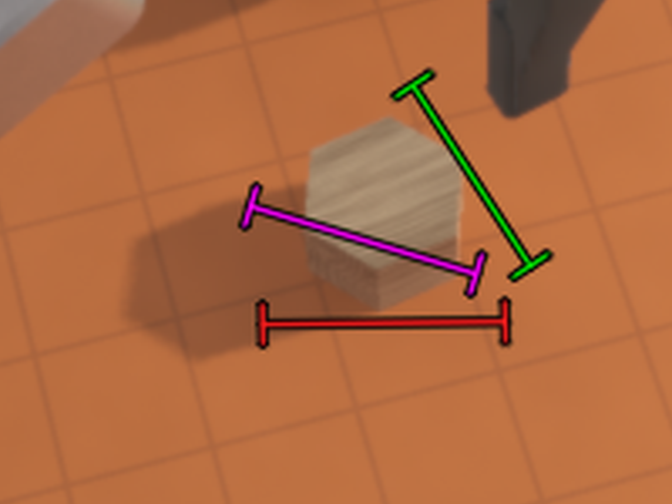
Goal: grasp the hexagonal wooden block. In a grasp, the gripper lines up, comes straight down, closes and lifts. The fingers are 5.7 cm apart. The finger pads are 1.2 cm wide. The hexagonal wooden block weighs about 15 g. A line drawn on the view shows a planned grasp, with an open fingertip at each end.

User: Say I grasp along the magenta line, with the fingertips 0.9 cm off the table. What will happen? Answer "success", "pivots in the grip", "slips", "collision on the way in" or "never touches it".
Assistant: success
